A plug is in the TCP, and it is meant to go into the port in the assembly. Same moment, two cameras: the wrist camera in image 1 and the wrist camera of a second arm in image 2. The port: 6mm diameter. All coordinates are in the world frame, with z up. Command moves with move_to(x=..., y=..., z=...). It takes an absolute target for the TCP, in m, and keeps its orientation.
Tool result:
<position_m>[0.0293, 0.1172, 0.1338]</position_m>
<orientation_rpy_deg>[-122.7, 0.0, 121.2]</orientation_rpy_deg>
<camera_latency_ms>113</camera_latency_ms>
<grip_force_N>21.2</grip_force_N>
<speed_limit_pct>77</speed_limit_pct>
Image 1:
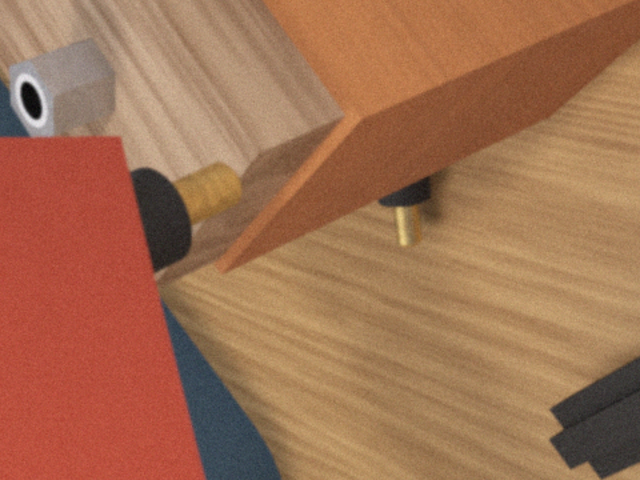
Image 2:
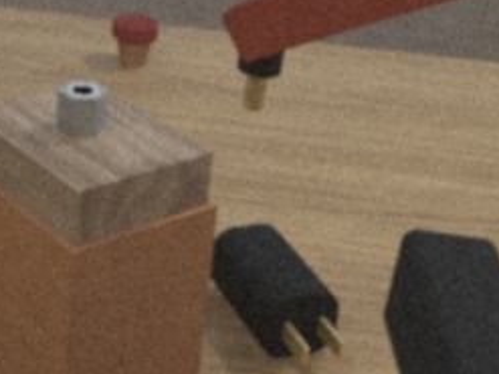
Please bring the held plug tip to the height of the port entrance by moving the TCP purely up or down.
move_to(x=0.0293, y=0.1172, z=0.1324)
